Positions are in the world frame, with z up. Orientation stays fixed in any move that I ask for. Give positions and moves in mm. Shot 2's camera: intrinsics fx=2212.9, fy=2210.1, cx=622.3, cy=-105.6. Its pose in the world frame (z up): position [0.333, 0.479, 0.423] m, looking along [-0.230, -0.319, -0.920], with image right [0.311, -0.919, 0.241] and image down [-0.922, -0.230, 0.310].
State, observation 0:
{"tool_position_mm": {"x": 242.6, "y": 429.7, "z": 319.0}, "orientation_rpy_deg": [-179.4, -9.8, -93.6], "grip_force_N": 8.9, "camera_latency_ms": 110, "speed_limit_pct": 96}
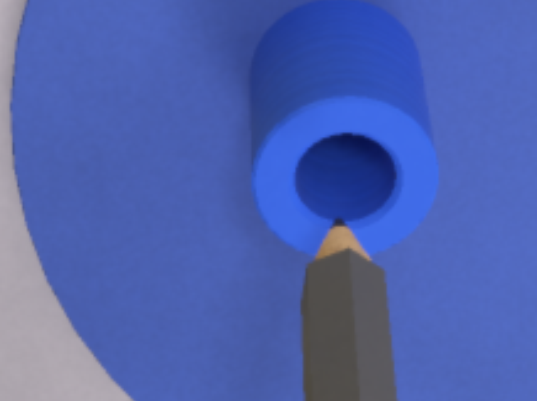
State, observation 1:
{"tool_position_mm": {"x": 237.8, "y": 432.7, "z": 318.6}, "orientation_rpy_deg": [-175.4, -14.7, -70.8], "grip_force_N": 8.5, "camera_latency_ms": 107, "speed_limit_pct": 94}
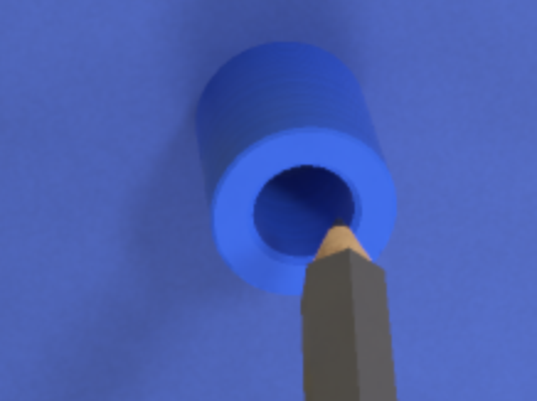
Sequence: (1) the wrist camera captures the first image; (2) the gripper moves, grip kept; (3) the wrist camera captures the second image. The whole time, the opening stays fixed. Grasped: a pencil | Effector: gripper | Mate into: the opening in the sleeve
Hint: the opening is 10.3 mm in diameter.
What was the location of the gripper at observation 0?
{"x": 242.6, "y": 429.7, "z": 319.0}

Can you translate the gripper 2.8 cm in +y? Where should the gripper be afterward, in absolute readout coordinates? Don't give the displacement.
{"x": 237.8, "y": 460.7, "z": 318.6}

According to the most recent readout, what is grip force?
8.5 N
